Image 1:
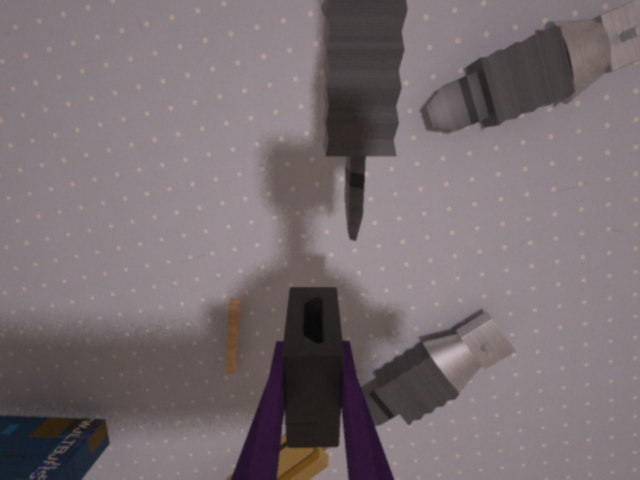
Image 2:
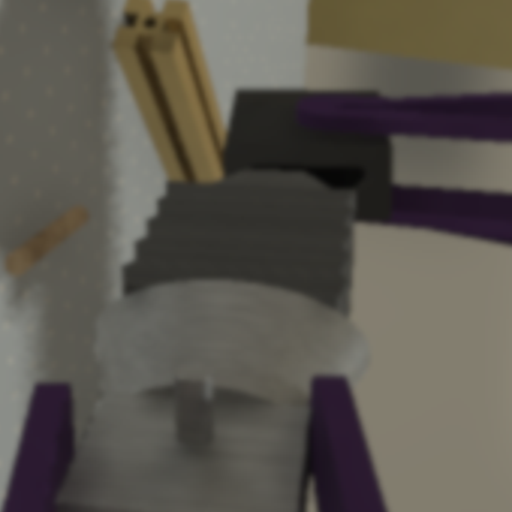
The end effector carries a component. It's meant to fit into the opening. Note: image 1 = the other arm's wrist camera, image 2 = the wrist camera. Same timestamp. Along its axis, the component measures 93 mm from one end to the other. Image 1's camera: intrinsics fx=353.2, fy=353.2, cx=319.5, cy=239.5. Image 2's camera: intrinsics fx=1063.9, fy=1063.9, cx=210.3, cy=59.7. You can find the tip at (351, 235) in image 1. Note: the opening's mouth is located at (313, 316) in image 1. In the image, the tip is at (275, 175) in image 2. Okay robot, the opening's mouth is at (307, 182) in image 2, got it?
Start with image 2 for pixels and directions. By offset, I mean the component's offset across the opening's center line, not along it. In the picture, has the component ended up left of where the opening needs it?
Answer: Yes

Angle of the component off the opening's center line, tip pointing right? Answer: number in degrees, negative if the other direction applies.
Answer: 4

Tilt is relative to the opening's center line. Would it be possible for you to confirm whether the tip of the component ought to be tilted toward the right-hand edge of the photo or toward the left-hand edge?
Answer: It ought to be tilted toward the left-hand edge.

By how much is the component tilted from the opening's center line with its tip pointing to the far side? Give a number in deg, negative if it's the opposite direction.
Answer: 0

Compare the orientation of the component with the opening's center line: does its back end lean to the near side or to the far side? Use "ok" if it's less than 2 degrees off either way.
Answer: ok

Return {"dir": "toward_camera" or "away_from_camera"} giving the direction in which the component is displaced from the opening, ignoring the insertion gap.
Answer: {"dir": "toward_camera"}

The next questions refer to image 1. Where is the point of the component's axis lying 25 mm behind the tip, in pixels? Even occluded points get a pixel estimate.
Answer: (354, 146)

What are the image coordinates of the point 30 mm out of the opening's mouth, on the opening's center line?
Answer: (313, 224)

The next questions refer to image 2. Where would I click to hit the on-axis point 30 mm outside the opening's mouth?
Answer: (307, 247)

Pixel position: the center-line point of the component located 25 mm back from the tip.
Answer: (258, 236)

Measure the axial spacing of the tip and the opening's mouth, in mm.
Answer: 24 mm

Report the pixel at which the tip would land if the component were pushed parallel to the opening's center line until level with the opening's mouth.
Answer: (278, 129)

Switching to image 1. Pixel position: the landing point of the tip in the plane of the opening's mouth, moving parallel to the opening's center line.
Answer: (347, 305)

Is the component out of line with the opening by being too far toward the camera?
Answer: No

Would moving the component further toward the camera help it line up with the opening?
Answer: Yes

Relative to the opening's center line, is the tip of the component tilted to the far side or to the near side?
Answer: Near side

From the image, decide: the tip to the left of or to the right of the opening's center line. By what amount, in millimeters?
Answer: Right, 11 mm

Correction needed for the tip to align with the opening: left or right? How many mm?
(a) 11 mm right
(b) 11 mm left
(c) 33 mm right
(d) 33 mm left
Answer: b
